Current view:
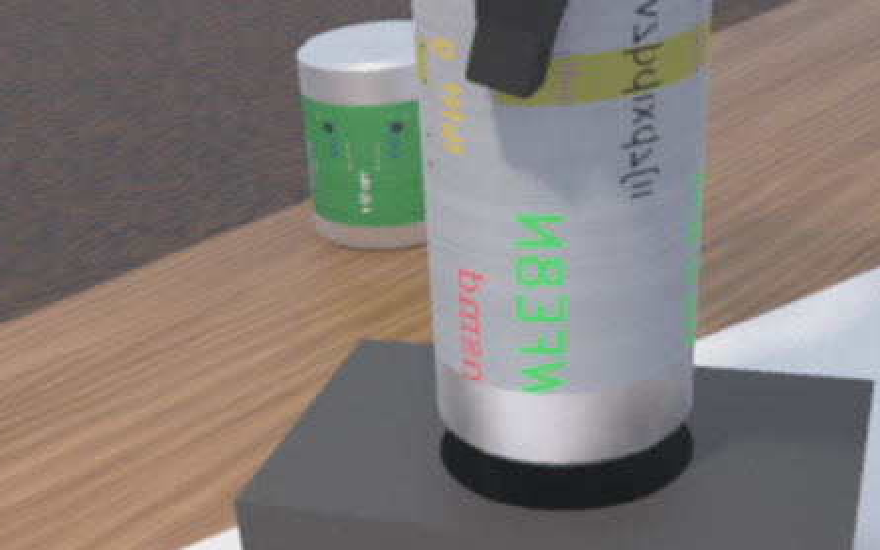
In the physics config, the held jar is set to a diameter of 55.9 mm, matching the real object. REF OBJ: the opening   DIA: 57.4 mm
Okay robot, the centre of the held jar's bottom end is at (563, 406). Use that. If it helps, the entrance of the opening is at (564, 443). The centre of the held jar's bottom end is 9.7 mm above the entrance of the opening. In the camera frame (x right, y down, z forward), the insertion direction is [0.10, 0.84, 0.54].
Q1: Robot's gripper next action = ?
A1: It's lined up and straight, so slide it straight in.
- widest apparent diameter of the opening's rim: 254 px
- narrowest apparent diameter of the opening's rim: 127 px
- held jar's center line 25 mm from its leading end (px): (562, 304)
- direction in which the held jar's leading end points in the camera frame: [0.10, 0.84, 0.54]
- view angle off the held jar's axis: 61°
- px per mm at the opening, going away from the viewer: 2.2
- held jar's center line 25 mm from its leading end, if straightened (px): (562, 304)
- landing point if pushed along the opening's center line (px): (563, 443)
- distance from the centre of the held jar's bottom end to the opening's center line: 0.02 cm
